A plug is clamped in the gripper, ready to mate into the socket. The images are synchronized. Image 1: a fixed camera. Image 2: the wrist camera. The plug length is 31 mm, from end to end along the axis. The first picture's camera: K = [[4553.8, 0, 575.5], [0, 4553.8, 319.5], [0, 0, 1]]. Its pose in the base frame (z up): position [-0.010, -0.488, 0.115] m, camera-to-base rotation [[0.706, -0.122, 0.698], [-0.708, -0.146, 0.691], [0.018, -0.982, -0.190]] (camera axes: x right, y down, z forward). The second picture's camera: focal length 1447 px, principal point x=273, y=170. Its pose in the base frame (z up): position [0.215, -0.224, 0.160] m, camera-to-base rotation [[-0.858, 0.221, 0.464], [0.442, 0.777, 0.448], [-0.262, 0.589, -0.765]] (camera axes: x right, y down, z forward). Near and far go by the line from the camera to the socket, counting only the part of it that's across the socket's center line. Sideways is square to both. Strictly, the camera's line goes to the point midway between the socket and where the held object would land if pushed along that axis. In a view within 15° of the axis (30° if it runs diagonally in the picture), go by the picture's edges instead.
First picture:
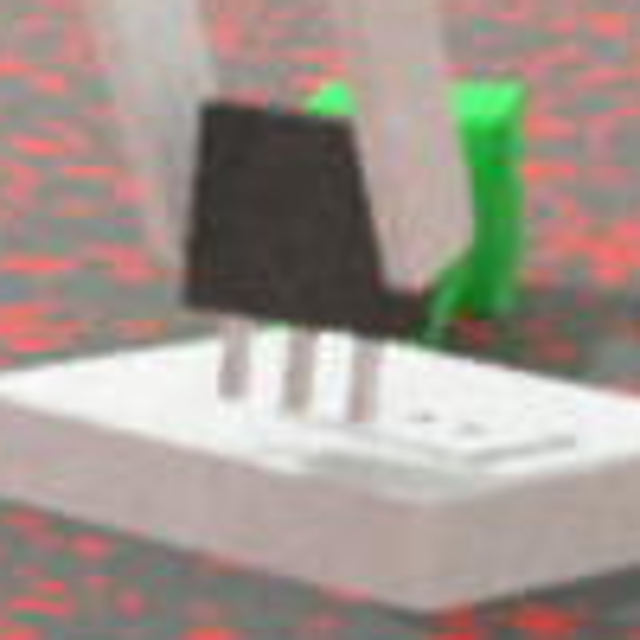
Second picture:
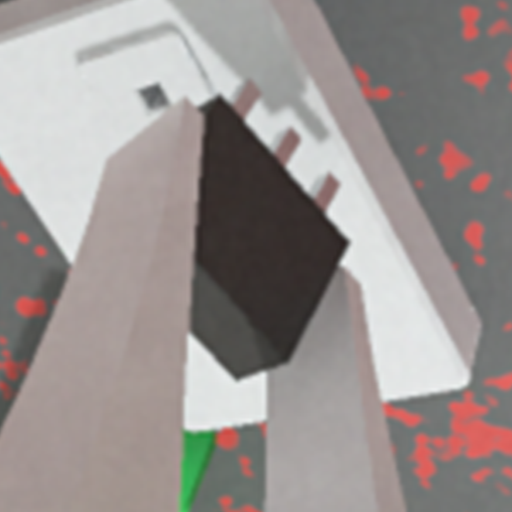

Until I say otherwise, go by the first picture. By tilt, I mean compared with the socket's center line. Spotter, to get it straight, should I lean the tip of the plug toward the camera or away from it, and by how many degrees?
Away from the camera, 5°
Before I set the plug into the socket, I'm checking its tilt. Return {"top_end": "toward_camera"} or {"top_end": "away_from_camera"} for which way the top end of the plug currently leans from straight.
{"top_end": "away_from_camera"}
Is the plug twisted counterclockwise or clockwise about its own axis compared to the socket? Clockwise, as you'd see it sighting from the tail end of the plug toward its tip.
Counterclockwise
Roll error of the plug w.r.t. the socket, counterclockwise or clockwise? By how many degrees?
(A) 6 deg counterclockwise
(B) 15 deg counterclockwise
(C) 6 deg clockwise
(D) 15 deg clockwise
B
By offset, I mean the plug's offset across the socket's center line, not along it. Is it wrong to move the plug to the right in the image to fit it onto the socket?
No
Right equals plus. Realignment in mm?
13.3 mm
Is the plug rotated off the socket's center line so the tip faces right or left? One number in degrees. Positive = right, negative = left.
-5
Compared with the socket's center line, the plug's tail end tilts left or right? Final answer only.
Right
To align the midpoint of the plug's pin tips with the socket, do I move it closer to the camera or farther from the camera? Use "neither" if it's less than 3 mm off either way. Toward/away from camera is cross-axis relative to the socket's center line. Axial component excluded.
Farther
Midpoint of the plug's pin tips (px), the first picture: x=295, y=411
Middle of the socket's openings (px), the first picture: x=422, y=416
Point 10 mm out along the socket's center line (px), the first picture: x=423, y=324
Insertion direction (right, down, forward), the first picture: [-0.02, 0.98, 0.19]
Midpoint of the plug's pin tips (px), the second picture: x=290, y=135
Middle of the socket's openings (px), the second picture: x=181, y=146
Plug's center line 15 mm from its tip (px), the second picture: x=245, y=209
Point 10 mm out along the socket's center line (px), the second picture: x=157, y=191
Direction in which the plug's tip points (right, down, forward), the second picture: [0.37, -0.61, 0.70]
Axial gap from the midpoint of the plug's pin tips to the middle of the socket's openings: 2.7 mm
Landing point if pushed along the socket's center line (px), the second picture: x=295, y=123
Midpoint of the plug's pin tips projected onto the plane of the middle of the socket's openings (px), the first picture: x=294, y=437
